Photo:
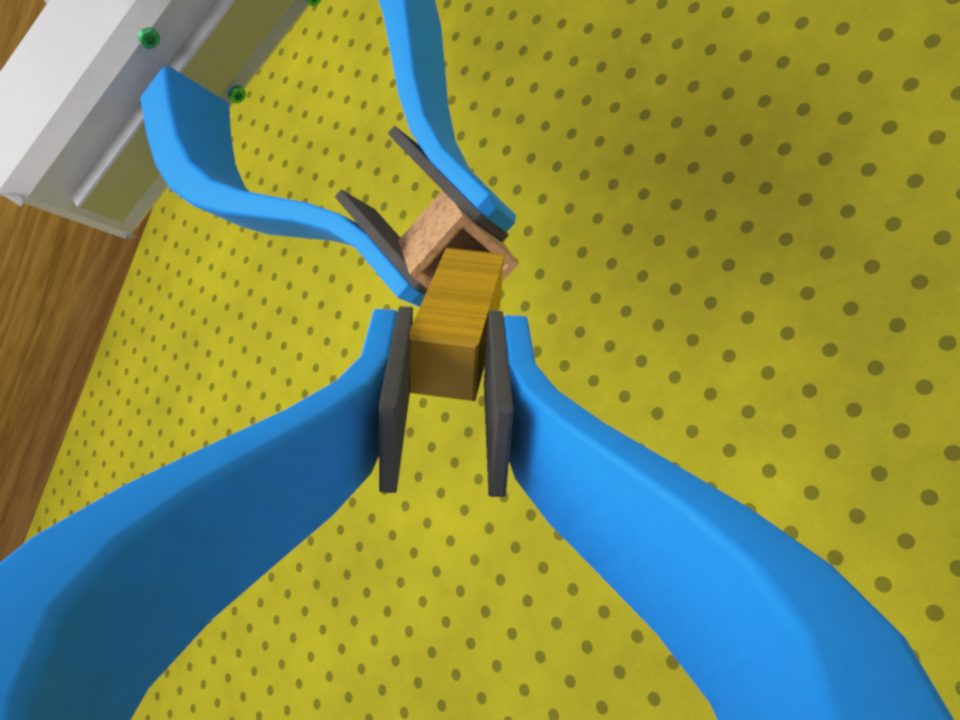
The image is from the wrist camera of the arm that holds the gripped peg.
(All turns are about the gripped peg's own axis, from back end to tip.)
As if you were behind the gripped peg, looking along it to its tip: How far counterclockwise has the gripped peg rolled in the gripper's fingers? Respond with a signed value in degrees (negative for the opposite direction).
+1
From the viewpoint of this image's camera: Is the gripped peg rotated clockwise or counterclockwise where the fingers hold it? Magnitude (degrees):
counterclockwise, 1°
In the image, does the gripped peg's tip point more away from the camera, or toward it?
away
